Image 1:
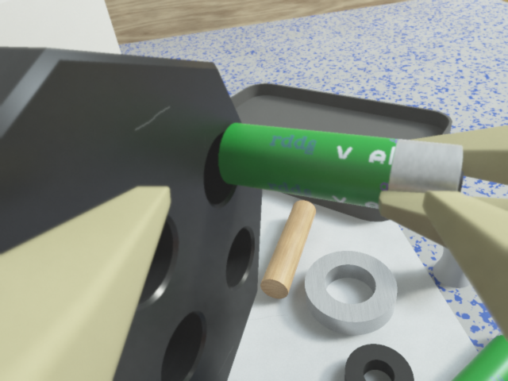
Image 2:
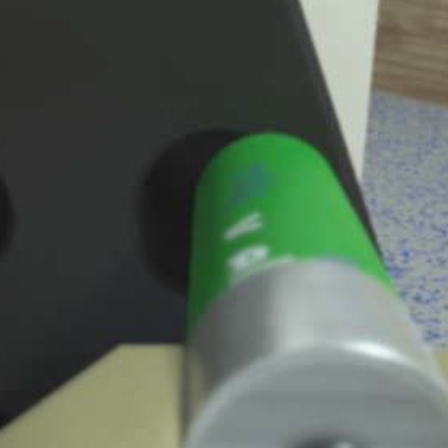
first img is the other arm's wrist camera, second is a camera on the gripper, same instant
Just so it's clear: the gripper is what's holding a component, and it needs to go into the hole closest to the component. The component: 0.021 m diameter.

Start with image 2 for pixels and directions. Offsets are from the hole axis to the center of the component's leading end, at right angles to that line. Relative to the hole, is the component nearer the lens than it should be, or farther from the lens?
Nearer
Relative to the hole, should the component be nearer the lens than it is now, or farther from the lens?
Farther
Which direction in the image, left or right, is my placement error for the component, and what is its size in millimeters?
Right, 7 mm
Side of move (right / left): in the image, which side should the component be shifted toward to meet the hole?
Left
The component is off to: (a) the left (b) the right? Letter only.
b
